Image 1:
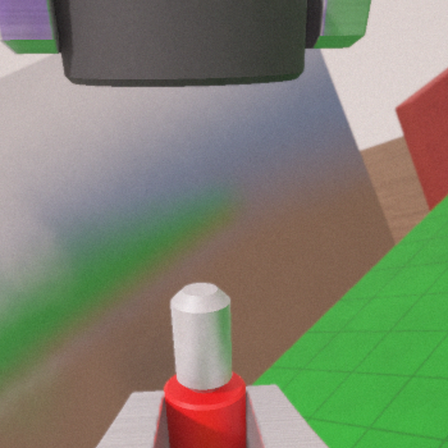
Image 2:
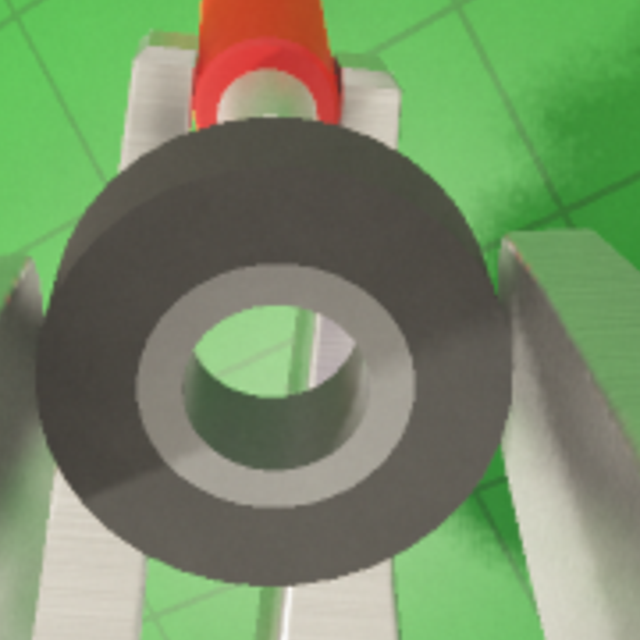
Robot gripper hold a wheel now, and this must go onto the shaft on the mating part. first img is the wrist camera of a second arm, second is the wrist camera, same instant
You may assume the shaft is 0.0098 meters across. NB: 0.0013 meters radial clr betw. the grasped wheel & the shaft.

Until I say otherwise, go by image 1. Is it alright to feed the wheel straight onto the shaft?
Yes. It's lined up and straight, so slide it straight on.
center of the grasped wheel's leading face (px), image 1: (186, 79)
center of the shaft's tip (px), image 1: (200, 289)
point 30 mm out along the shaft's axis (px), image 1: (189, 77)
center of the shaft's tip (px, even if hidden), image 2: (270, 175)
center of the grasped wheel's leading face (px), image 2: (273, 321)
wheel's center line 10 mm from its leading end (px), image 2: (276, 388)
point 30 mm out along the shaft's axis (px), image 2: (278, 325)
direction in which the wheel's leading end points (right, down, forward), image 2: [-0.05, -0.43, 0.90]
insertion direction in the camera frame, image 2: [-0.06, -0.43, 0.90]
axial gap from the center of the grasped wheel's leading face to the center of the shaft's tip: 30 mm
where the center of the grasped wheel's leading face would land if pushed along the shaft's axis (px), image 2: (266, 173)
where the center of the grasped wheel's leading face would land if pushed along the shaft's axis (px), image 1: (197, 289)
